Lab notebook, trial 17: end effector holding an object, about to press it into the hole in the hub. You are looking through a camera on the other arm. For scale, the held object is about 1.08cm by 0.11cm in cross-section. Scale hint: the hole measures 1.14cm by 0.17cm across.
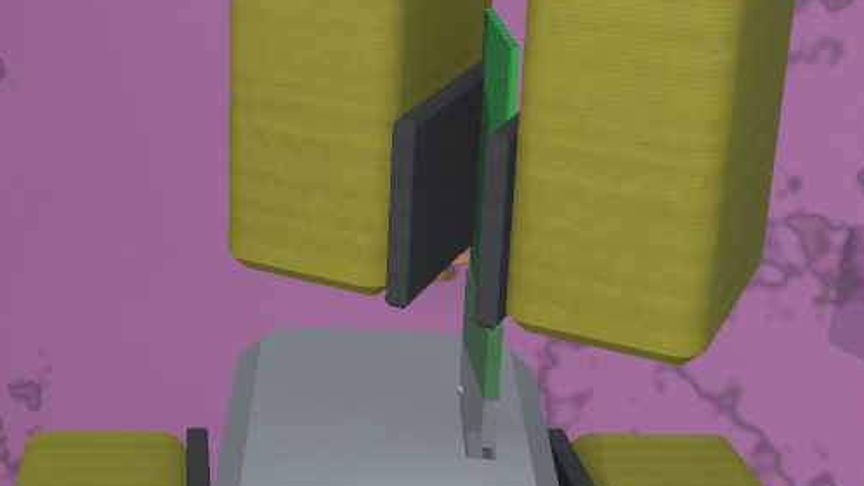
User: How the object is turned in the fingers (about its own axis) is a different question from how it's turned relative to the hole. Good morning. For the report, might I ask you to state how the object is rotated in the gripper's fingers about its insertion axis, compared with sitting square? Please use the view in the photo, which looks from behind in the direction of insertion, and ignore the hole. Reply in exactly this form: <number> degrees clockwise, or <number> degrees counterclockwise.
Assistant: 29 degrees counterclockwise
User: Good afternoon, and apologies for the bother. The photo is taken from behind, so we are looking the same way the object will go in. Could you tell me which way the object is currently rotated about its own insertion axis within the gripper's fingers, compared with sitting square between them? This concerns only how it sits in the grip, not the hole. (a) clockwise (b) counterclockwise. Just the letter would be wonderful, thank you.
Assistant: b
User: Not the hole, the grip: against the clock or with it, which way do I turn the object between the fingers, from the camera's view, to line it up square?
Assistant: with
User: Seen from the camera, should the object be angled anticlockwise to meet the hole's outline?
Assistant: No
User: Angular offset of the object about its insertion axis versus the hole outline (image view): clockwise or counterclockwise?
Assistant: counterclockwise
